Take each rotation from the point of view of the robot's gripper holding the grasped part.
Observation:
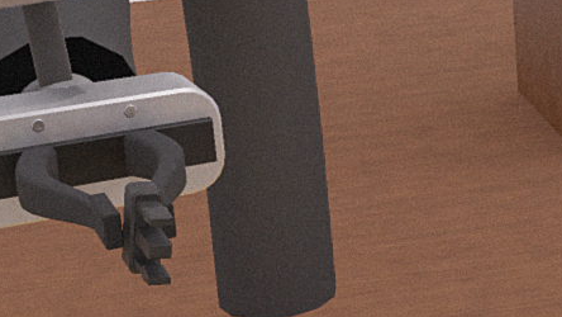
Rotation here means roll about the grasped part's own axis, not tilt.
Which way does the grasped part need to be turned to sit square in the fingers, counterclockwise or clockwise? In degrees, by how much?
9° clockwise

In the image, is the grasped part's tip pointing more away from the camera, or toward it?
toward
